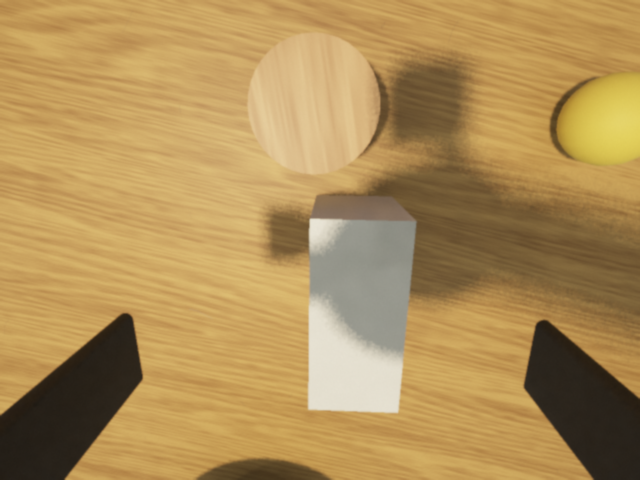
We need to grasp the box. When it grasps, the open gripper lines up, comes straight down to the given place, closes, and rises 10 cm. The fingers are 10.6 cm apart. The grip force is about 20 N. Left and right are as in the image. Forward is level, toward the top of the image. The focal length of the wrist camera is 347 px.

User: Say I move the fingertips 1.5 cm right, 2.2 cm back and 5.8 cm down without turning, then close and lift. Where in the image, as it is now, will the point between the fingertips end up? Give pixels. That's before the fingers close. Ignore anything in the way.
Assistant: (363, 316)

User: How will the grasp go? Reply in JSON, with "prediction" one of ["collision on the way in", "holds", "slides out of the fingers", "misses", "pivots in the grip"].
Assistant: {"prediction": "holds"}
